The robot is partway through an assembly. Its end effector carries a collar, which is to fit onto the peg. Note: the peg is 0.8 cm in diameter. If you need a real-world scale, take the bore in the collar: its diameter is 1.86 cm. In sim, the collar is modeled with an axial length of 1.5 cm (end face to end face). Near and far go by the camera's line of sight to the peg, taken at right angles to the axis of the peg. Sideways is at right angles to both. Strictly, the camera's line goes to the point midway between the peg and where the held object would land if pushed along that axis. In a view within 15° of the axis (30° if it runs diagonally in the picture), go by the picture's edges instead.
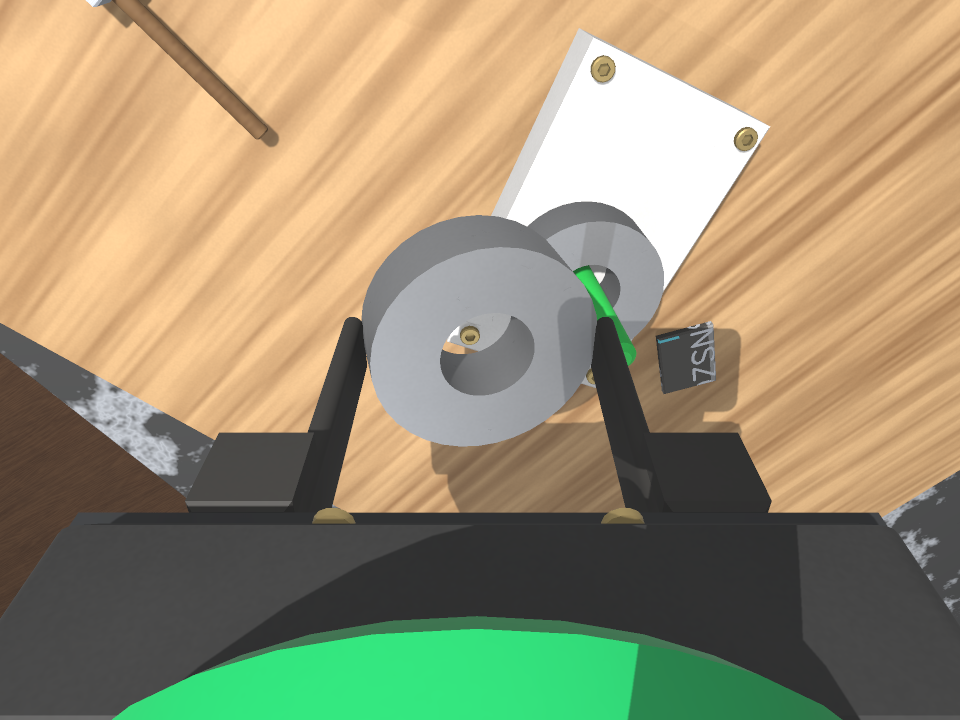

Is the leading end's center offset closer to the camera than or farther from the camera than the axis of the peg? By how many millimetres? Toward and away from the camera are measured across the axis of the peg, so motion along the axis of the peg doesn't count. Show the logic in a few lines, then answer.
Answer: Leading end at (468, 316), peg at (622, 359)
Gap along the axis ≈ 12.5 mm
Pushed straight on, it lands at (463, 288)
Its miss has a component of 122.7 px closer to the camera
Scale that way ≈ 3.54 px/mm
Offset = 122.7 / 3.54 = 34.7 mm
Answer: 34.7 mm closer
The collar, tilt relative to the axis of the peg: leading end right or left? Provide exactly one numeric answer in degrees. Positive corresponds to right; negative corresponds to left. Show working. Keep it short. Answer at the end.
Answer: Leading end at (468, 316)
10 mm back along its center line: (481, 341)
If it were straight, that would be at (473, 342)
The difference has a component of 6.8 px right
At about 5.07 px/mm, that's 6.8 / 5.07 = 1.3 mm
Its back end leans asin(1.3 / 10) = 7° that way, so its leading end points left
Answer: -7
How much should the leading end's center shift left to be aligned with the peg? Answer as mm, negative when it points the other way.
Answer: -29.0
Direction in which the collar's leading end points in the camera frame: [-0.25, -0.54, 0.80]
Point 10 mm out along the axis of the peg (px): (634, 383)
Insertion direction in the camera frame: [-0.11, -0.56, 0.82]
